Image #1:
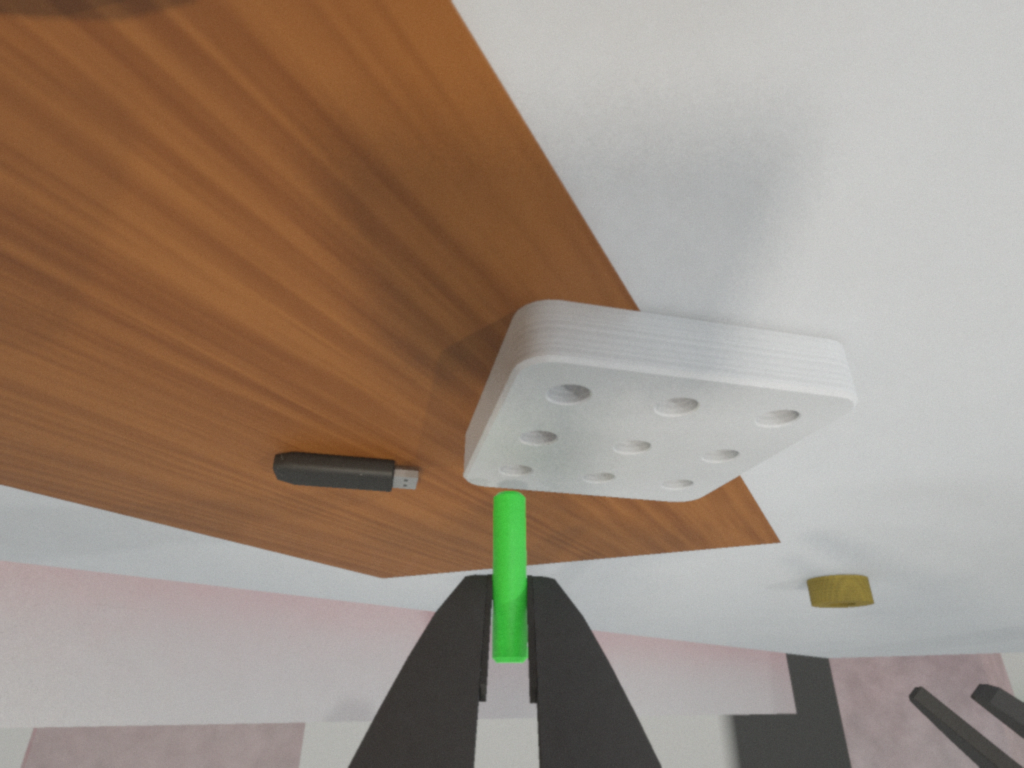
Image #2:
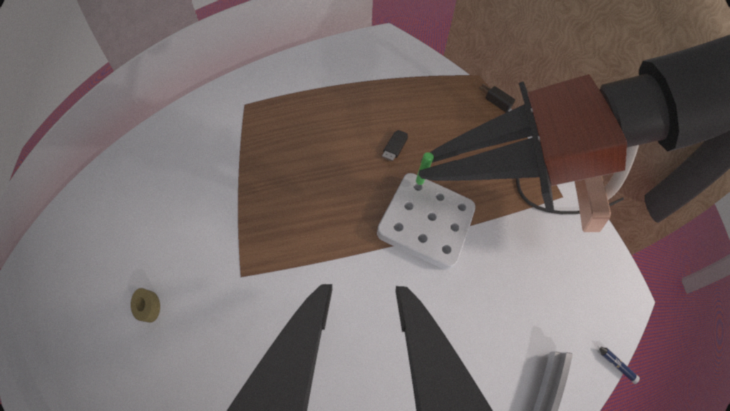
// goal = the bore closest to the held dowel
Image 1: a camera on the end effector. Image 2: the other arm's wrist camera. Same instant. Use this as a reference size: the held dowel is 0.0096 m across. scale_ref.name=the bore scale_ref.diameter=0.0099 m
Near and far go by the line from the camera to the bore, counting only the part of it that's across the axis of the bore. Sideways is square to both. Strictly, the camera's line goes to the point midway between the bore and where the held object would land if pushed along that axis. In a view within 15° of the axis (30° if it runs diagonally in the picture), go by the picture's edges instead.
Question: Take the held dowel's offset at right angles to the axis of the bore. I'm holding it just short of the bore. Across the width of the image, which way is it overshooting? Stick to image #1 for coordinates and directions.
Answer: To the left.
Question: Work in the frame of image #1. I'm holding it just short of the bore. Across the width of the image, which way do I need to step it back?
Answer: To the right.
